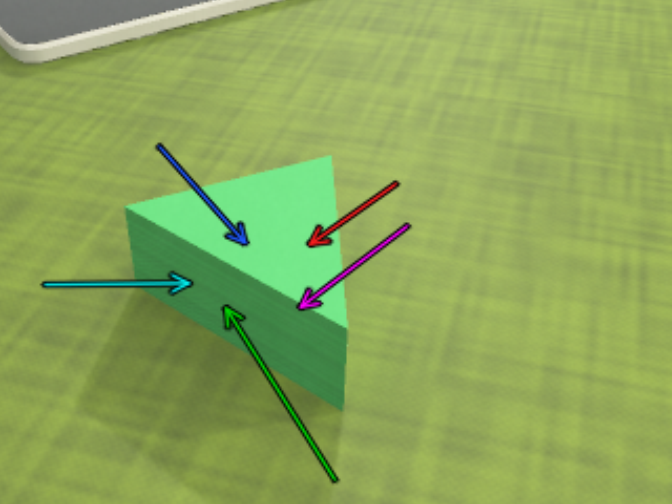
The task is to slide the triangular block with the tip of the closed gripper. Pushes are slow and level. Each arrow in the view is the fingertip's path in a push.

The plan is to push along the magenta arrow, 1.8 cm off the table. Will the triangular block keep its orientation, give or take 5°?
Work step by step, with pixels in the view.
The push goes from (407, 226) to (300, 306).
In the view, it goes mostly left.
The center of mass is at (266, 264). Projected to the push's height, it's at (266, 248).
The push's line passes below the center of mass.
Pushing left, below the center of mass, turns it clockwise.
Answer: No
